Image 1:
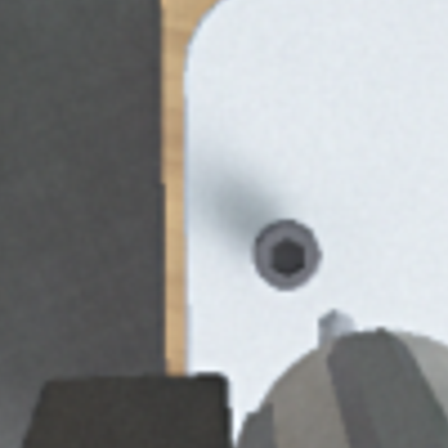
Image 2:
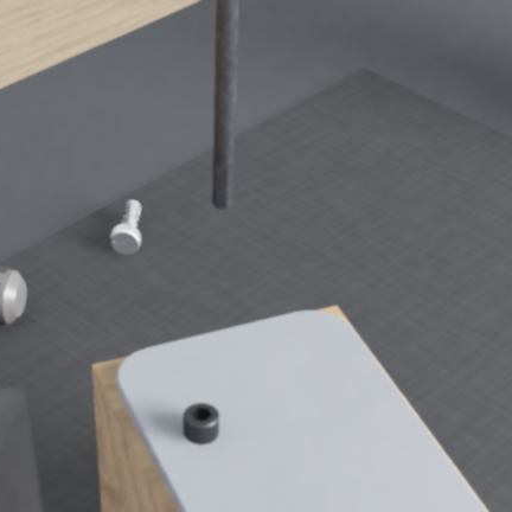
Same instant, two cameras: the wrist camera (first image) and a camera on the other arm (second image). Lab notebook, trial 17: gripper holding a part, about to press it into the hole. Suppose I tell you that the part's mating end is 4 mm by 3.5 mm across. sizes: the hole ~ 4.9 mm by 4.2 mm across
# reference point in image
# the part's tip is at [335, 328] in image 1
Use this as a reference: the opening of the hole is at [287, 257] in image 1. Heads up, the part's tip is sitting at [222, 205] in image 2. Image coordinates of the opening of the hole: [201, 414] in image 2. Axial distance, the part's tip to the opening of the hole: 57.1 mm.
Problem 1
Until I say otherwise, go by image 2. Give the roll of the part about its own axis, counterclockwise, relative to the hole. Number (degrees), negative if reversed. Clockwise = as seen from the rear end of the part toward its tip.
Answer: +2
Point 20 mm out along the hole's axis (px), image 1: [292, 274]
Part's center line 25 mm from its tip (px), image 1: [347, 363]
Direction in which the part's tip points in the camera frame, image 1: [0.03, -0.20, 0.98]
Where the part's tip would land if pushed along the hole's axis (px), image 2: [216, 414]
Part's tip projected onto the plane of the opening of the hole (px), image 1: [312, 269]

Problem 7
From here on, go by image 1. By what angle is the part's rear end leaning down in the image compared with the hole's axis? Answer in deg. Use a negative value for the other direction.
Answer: 0
